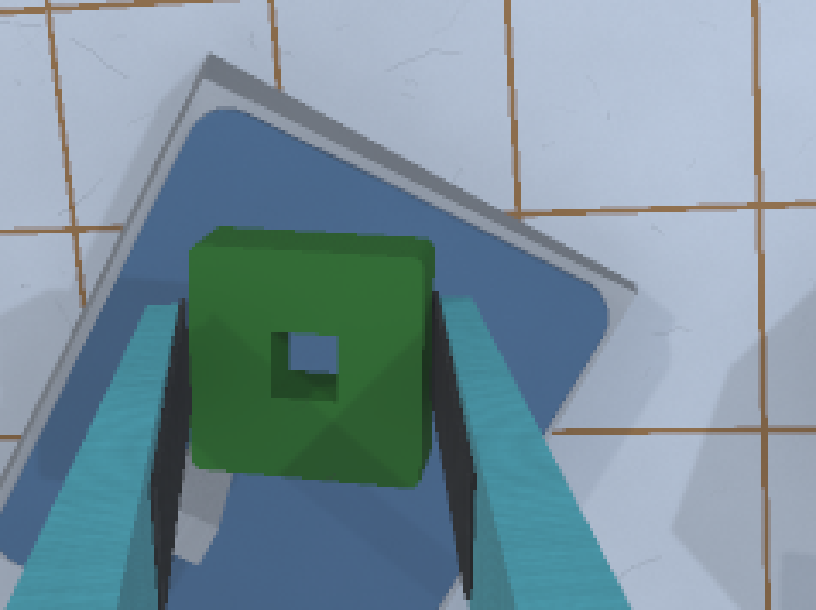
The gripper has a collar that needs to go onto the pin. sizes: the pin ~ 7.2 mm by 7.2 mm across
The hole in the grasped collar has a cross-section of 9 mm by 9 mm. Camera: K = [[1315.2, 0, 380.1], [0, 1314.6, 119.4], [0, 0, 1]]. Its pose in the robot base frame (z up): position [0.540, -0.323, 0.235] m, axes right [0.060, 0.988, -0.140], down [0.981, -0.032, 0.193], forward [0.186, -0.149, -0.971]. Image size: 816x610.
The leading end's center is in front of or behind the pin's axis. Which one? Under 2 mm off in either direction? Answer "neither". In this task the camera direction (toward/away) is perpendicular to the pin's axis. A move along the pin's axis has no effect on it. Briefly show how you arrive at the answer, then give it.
Leading end at (321, 341), pin at (187, 537)
Gap along the axis ≈ 6.4 mm
Pushed straight on, it lands at (324, 322)
Its miss has a component of 239.4 px toward the viewer
Scale that way ≈ 6.14 px/mm
Offset = 239.4 / 6.14 = 39.0 mm
Answer: In front

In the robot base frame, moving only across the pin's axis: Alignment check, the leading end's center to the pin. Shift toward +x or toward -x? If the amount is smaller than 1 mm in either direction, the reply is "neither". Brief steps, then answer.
Move to the right ≈ -12.4 mm, along [0.29, 0.95, -0.13]
Move away from the viewer ≈ 39.0 mm, along [0.95, -0.30, -0.03]
x: -12.4 × 0.29 + 39.0 × 0.95 = 33.5 mm
Answer: +x

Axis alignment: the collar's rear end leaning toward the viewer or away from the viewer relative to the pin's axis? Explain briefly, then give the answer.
Leading end at (321, 341)
10 mm back along its center line: (304, 366)
If it were straight, that would be at (316, 372)
The difference has a component of 3.2 px toward the viewer
At about 6.98 px/mm, that's 3.2 / 6.98 = 0.5 mm
Its rear end leans asin(0.5 / 10) = 3° that way, so its leading end points away from the viewer
Answer: Toward

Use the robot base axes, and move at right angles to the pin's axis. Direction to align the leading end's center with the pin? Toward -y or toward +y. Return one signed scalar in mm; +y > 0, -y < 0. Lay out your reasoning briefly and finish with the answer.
Move to the right ≈ -12.4 mm, along [0.29, 0.95, -0.13]
Move away from the viewer ≈ 39.0 mm, along [0.95, -0.30, -0.03]
y: -12.4 × 0.95 + 39.0 × -0.3 = -23.5 mm
Answer: -23.5

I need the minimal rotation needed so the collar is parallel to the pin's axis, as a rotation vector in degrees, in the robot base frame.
[-9, 6, 0]

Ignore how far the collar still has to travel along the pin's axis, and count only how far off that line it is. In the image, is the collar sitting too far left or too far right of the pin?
Right

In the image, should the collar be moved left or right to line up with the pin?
Left

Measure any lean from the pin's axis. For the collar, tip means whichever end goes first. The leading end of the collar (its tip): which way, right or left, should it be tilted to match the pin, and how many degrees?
Left, 10°

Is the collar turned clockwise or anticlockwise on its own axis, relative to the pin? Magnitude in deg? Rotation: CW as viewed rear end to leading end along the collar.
Anticlockwise, 27°

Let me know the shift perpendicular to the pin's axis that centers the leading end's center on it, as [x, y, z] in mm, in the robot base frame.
[33.6, -23.3, 0.4]

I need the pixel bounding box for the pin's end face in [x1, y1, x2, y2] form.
[155, 508, 218, 565]

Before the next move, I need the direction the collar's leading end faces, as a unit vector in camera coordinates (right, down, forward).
[0.18, -0.17, 0.97]
